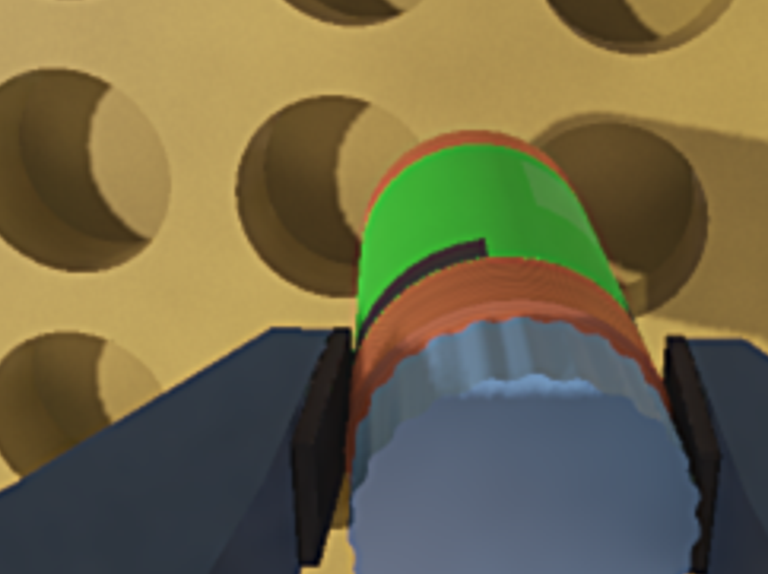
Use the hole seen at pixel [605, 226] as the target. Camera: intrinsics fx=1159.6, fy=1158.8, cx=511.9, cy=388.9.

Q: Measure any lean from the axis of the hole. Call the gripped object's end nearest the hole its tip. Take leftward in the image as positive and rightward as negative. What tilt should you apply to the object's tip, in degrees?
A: -6°
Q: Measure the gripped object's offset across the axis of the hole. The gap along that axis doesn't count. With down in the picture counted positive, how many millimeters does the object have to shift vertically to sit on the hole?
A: 4.5 mm
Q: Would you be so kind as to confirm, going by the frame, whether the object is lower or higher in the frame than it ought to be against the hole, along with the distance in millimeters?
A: Higher, 4.5 mm
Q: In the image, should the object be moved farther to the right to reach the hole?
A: Yes
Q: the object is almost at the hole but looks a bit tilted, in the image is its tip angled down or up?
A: its tip is angled up.
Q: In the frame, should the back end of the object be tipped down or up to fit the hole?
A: up
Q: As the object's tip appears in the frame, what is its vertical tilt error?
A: Tip tilted up
